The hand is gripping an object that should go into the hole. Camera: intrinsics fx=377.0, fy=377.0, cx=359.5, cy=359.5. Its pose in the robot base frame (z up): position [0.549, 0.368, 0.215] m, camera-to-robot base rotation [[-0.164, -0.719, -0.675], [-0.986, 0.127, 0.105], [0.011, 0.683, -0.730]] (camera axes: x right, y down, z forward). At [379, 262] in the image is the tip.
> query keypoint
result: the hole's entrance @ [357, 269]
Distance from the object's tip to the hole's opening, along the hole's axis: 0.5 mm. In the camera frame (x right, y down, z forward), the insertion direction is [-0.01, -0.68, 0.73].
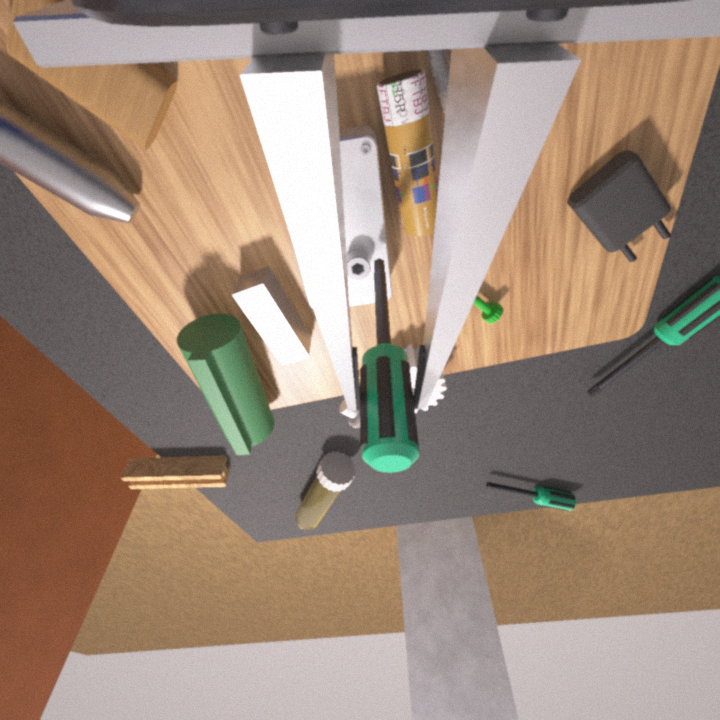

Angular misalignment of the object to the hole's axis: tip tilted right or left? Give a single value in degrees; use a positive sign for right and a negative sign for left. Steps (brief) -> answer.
Tip at [379, 262]
50 mm back along its center line: [383, 328]
If it were straight, that would be at [384, 318]
The difference has a component of 1.6 px left
At about 2.23 px/mm, that's 1.6 / 2.23 = 0.7 mm
Its tail end leans asin(0.7 / 50) = 1° that way, so its tip points right
Final answer: 1

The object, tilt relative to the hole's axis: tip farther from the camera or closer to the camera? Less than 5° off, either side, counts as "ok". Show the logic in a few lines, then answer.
Tip at [379, 262]
50 mm back along its center line: [383, 328]
If it were straight, that would be at [384, 318]
The difference has a component of 10.9 px farther from the camera
At about 1.77 px/mm, that's 10.9 / 1.77 = 6.2 mm
Its tail end leans asin(6.2 / 50) = 7° that way, so its tip points closer to the camera
Final answer: closer

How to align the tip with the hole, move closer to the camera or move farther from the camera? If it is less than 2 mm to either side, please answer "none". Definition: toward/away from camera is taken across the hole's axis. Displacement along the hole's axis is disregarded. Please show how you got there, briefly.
Tip at [379, 262], hole at [357, 269]
Gap along the axis ≈ 0.5 mm
Pushed straight in, it lands at [379, 262]
Its miss has a component of 5.8 px closer to the camera
Scale that way ≈ 1.65 px/mm
Offset = 5.8 / 1.65 = 3.5 mm
Final answer: farther

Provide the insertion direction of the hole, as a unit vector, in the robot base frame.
[0.00, 0.00, -1.00]

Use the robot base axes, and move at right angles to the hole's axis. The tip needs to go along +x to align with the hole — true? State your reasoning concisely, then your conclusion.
Move right ≈ -11.6 mm, along [-0.10, -0.99, 0.00]
Move farther from the camera ≈ 3.5 mm, along [-0.99, 0.10, 0.00]
x: -11.6 × -0.1 + 3.5 × -0.99 = -2.3 mm
Final answer: no

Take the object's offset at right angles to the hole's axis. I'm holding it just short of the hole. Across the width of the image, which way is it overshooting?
To the right.

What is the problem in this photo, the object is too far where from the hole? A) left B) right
B

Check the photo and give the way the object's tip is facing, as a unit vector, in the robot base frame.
[0.12, -0.03, -0.99]

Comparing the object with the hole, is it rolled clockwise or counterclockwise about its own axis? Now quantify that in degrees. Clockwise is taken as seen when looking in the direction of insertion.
6° clockwise

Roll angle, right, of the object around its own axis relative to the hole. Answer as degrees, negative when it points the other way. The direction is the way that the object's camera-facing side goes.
6

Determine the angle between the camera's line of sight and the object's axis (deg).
36

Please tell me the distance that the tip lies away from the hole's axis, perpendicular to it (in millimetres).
12.2
